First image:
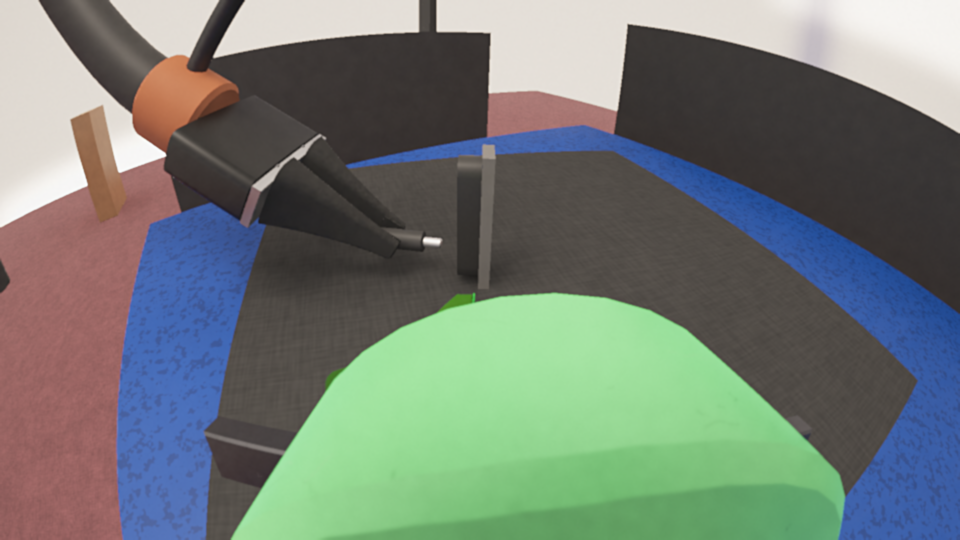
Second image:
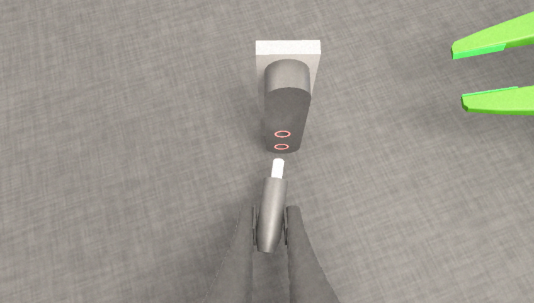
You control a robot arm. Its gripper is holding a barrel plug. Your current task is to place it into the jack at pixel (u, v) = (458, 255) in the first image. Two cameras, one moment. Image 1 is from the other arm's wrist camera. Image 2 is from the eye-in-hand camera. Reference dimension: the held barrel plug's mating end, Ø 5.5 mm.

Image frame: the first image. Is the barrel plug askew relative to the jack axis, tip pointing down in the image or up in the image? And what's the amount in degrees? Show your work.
Tip at (441, 243)
20 mm back along its center line: (408, 240)
If it were straight, that would be at (407, 242)
The difference has a component of 2.6 px up in the image
At about 1.73 px/mm, that's 2.6 / 1.73 = 1.5 mm
Its back end leans asin(1.5 / 20) = 4° that way, so its tip points down in the image
Answer: 4° down
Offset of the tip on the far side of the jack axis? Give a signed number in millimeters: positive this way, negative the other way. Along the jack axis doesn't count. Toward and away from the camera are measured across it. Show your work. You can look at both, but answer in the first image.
The first image: tip at (441, 243), jack at (458, 255)
The second image: tip at (278, 159), jack at (281, 146)
Let g be the gap along the axis, d the offset away from the first image's camera, and s the offset downward in the first image
s ≈ -6.6 mm
In the first image it looks 9.4 mm out along the axis: 1.0 g - 0.05 d = 9.4
In the second image it looks -1.4 mm across the axis (right is positive): -0.87 d + 0.49 s = -1.4
Solving: g = 9.3 mm, d = -2.1 mm
Answer: -2.1
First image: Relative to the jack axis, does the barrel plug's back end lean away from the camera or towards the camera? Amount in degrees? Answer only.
8° away
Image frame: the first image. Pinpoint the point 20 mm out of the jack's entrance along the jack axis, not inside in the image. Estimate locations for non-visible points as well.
(423, 254)
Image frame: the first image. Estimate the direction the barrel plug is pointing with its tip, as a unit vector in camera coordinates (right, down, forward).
[0.99, 0.11, -0.12]
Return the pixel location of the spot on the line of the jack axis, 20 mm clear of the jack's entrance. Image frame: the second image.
(282, 183)
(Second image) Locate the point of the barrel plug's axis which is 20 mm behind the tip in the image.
(273, 198)
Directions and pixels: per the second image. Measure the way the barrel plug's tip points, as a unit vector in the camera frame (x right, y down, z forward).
[0.14, -0.93, 0.33]
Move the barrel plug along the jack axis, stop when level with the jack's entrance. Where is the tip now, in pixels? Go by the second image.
(278, 142)
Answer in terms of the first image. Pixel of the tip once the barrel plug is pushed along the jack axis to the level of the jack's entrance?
(458, 244)
